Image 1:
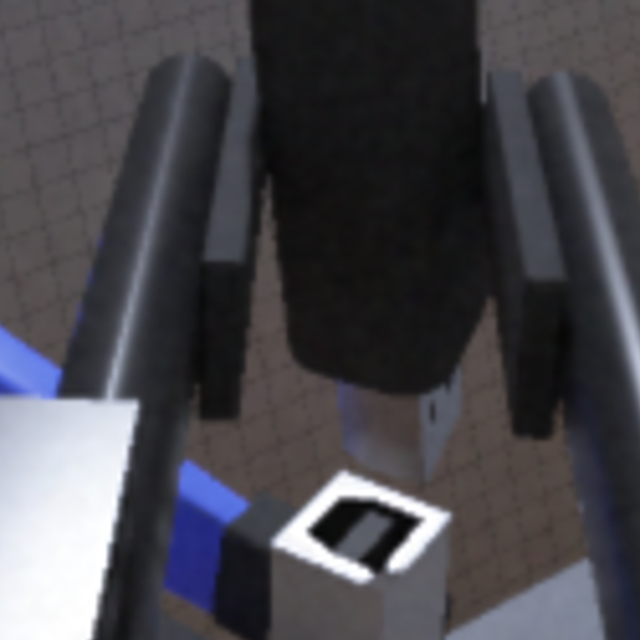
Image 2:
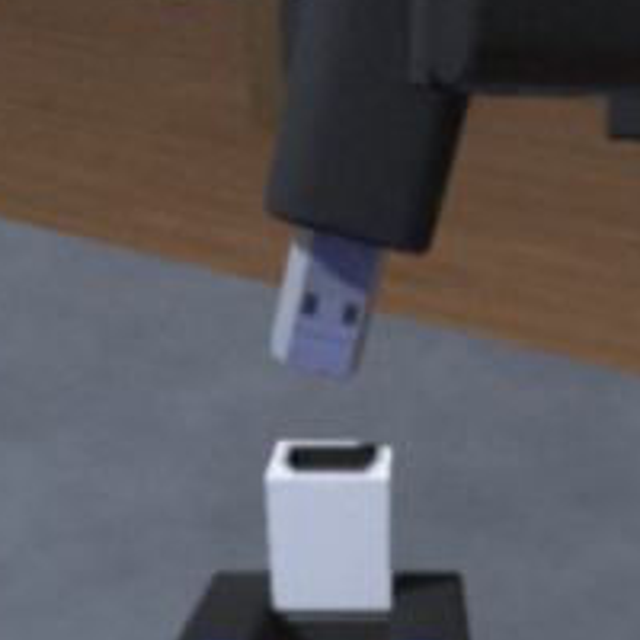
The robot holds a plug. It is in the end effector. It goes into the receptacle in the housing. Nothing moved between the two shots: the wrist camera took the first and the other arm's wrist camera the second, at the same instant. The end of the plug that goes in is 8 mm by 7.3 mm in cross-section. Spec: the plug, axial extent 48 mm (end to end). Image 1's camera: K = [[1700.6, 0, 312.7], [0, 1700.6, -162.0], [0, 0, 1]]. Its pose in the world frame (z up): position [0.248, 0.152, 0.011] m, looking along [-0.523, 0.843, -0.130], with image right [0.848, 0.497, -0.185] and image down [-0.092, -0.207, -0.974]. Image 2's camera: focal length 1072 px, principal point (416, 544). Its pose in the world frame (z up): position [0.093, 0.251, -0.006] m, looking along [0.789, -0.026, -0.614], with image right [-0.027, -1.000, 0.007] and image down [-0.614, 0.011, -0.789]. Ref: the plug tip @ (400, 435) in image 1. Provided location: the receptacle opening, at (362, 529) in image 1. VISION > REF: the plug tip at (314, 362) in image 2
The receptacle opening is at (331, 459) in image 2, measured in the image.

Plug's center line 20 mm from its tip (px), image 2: (367, 134)

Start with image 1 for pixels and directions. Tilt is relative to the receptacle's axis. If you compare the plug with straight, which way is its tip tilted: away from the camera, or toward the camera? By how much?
Away from the camera, 14 degrees

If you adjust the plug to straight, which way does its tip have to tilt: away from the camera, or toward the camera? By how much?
Toward the camera, 14 degrees
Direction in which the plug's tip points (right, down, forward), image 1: [0.08, 0.88, 0.47]
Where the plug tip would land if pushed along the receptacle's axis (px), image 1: (396, 529)

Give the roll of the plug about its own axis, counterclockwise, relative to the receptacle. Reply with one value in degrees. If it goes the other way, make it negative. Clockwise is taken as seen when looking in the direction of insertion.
7

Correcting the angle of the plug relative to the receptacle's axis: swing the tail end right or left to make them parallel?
Right

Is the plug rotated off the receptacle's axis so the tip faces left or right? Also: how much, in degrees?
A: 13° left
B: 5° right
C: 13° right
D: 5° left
B
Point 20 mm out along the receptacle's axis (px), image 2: (323, 234)
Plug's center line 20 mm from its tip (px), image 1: (384, 239)
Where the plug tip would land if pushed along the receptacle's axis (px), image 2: (317, 451)
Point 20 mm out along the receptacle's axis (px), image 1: (371, 302)
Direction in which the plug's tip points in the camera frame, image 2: [-0.26, 0.90, 0.36]

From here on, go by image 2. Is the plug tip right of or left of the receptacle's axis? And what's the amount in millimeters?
1.2 mm left
